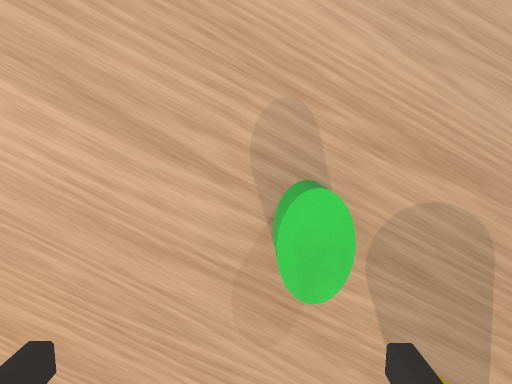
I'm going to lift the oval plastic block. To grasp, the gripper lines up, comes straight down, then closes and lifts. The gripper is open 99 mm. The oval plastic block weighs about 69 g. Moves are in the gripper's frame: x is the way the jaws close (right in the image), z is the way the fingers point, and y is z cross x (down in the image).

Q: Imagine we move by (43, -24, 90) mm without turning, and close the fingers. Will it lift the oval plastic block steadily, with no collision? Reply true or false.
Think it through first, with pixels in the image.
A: Open fingertips: (225, 214) and (402, 215)
Their height above the table: 24 mm
Way in: clear.
The fingers overlap it by 13 mm from their tips.
Width at the pads: 39 mm
Once gripped, the pads press on it about 15° from head-on.
Weight: about 69 g
Center of mass: (310, 237), 15 mm horizontally from the middle of where it's gripped
The pads can hold that.
Answer: true
